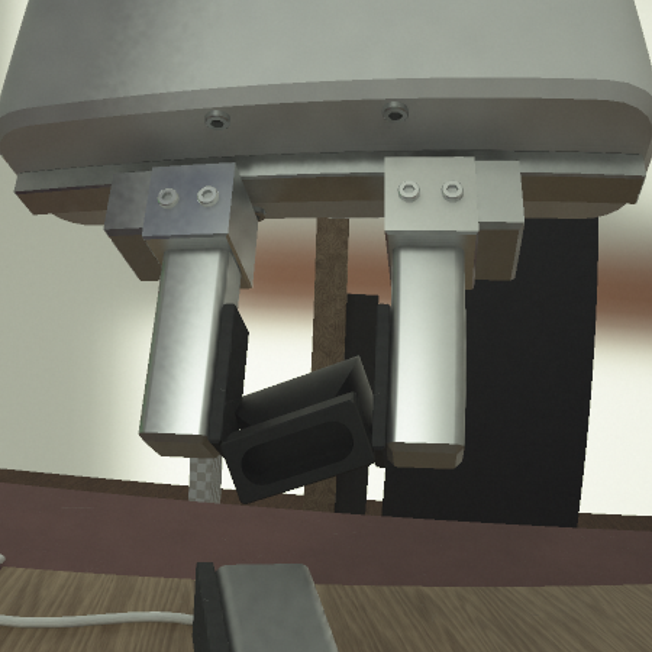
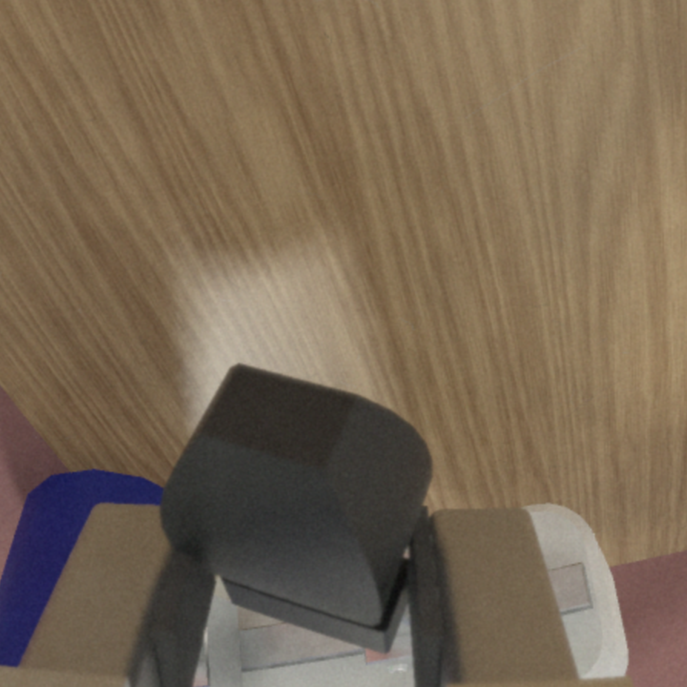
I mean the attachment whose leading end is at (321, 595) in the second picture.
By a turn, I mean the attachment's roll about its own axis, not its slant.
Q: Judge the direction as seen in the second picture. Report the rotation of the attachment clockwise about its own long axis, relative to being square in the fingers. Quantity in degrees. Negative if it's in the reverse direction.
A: +20
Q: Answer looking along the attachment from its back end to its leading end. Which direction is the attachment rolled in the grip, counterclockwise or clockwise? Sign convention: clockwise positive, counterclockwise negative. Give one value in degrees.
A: +20
